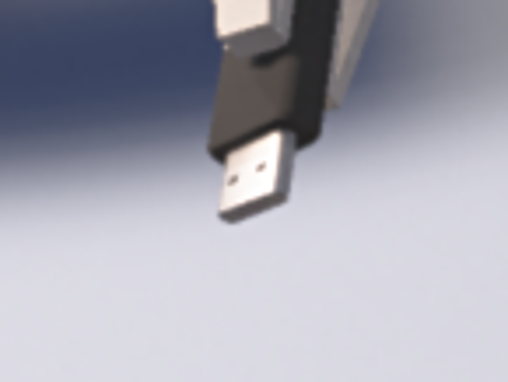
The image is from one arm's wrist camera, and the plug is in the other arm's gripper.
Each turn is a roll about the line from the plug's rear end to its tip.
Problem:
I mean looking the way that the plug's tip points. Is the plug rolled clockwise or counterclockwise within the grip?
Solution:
Clockwise
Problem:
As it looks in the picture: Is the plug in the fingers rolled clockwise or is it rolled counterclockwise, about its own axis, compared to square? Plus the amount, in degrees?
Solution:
Counterclockwise, 17°
